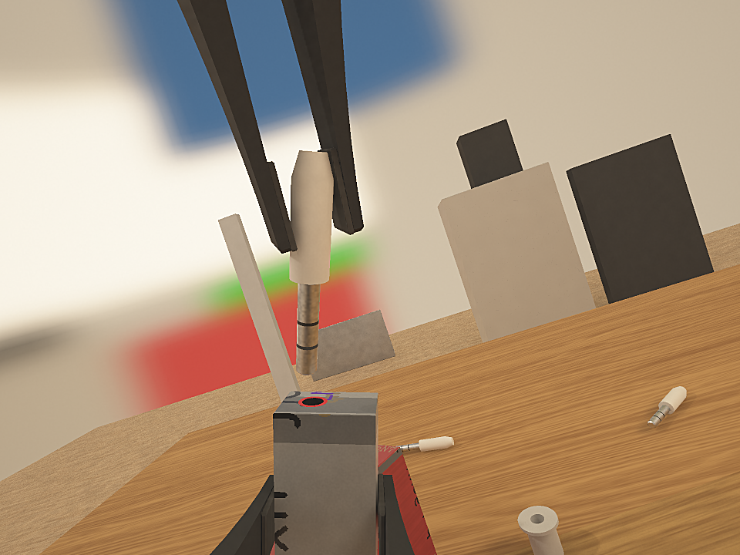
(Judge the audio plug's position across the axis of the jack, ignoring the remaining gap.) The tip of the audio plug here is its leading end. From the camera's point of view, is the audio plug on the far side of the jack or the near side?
The near side
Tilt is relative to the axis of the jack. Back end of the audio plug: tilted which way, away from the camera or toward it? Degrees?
Toward the camera, 15°
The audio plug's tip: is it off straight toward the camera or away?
Away, by 15°.
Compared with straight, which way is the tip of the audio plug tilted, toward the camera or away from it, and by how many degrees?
Away from the camera, 15°
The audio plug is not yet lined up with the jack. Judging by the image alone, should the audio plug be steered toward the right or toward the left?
Toward the right
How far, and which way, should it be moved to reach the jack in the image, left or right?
1.9 mm right
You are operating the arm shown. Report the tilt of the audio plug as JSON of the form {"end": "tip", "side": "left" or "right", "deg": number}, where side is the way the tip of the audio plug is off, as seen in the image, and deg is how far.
{"end": "tip", "side": "left", "deg": 2}
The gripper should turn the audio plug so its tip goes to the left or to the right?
So the tip goes to the right.
